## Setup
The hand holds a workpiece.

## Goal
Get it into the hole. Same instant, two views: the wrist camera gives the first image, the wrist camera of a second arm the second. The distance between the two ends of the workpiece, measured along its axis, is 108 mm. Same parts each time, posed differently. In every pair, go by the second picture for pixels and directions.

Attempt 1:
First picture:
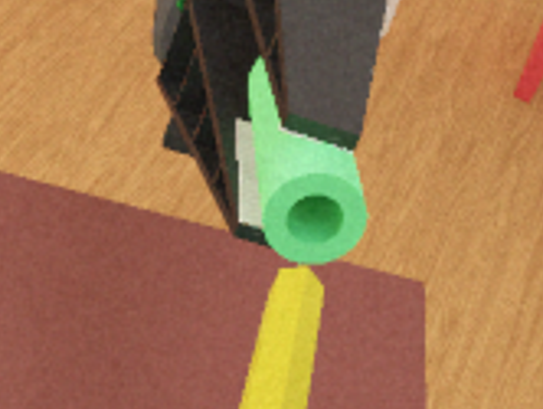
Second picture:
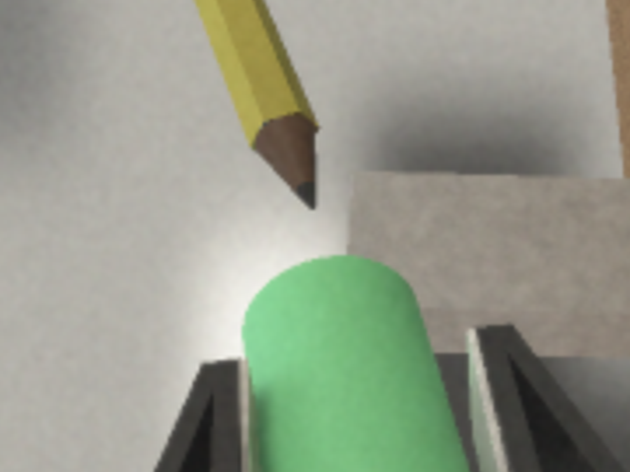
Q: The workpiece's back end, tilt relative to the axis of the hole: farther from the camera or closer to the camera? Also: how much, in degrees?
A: 13 degrees closer
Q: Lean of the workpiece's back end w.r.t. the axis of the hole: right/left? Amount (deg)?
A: 7 degrees left
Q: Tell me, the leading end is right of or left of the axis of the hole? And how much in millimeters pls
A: 1 mm right
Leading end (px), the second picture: (313, 207)

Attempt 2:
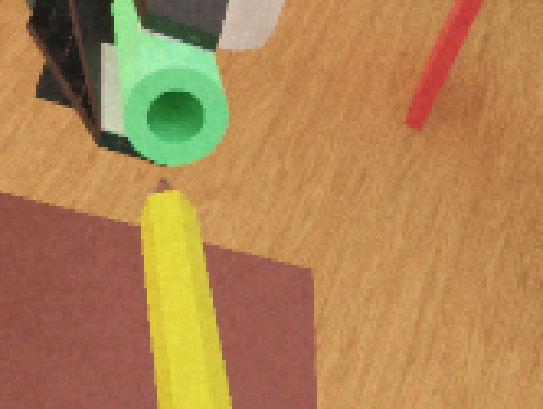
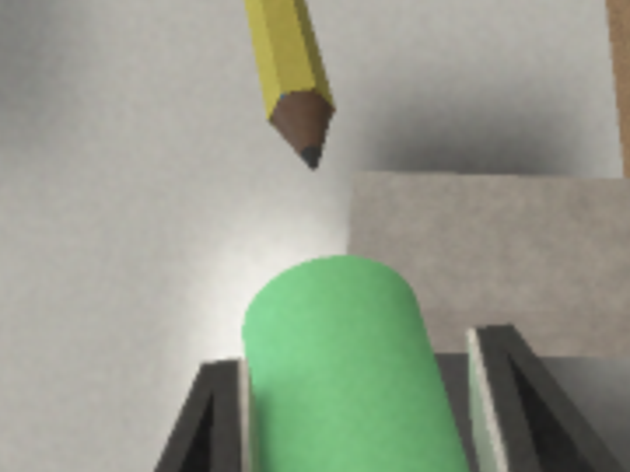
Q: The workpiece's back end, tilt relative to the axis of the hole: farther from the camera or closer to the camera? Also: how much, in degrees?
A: 0 degrees
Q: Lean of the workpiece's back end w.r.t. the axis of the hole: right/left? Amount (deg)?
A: 0 degrees
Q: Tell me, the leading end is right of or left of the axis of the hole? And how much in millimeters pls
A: 2 mm right
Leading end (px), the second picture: (314, 167)

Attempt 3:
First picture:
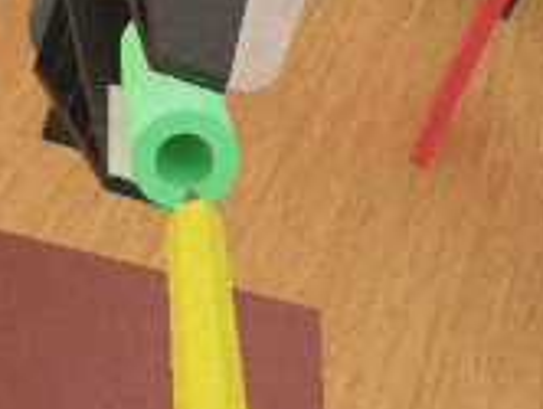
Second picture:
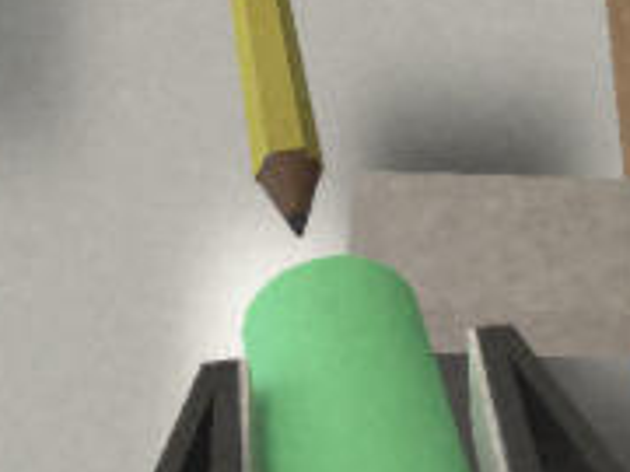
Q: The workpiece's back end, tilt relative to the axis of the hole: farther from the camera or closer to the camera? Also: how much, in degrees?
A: 2 degrees closer
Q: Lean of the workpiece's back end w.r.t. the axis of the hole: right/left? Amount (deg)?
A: 1 degree right
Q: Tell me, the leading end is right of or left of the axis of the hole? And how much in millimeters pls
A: 1 mm left
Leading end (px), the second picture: (299, 235)

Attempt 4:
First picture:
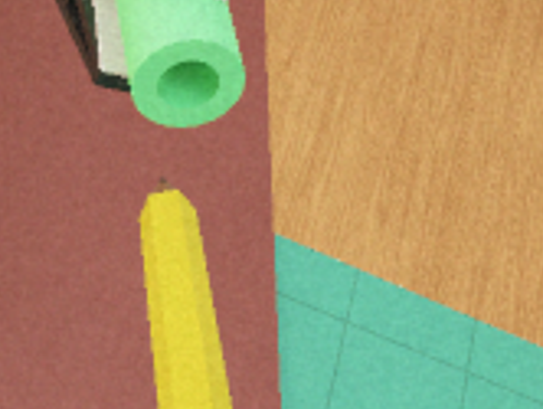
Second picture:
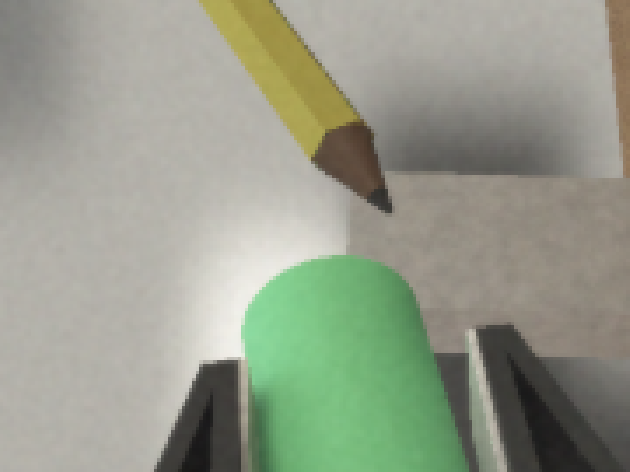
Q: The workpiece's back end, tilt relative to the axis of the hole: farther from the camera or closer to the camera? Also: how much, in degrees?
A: 13 degrees closer
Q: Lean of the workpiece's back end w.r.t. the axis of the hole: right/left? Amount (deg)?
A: 16 degrees left
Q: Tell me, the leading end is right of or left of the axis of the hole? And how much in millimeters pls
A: 9 mm right
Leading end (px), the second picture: (390, 211)

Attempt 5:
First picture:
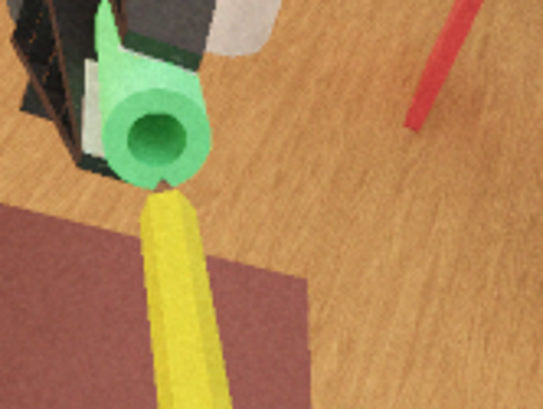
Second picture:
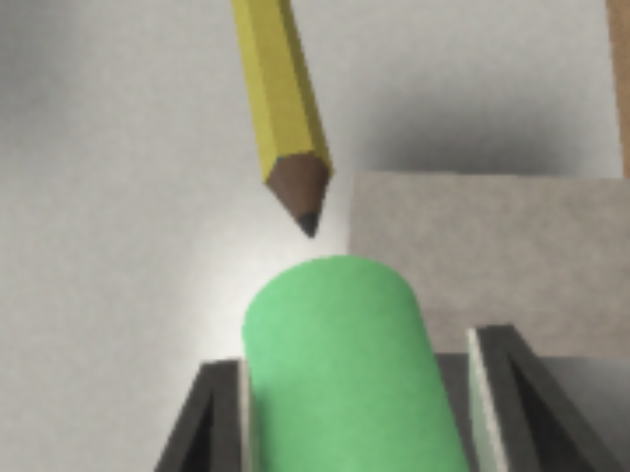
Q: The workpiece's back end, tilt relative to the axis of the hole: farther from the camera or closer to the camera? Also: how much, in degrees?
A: 0 degrees
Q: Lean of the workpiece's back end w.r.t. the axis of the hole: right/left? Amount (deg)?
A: 0 degrees
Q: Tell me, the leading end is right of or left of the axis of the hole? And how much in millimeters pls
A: 0 mm
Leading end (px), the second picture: (311, 236)

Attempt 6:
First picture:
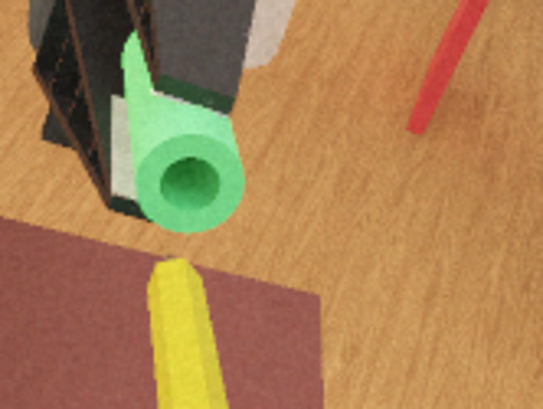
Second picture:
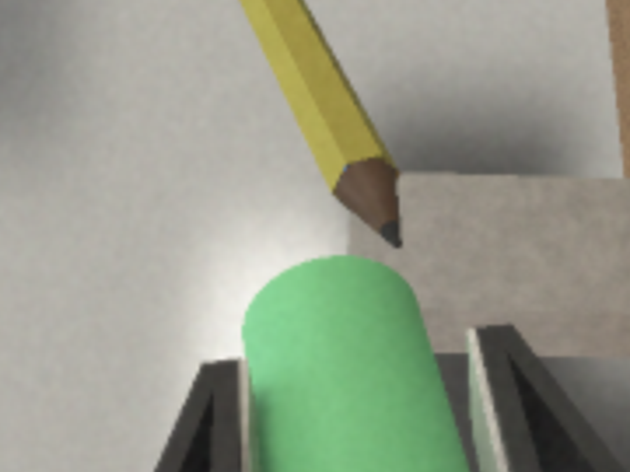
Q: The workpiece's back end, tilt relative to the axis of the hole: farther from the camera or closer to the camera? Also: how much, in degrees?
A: 5 degrees closer
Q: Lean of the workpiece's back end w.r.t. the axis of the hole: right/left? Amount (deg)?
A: 8 degrees left
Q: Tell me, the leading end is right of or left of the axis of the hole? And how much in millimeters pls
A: 9 mm right
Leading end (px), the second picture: (398, 246)
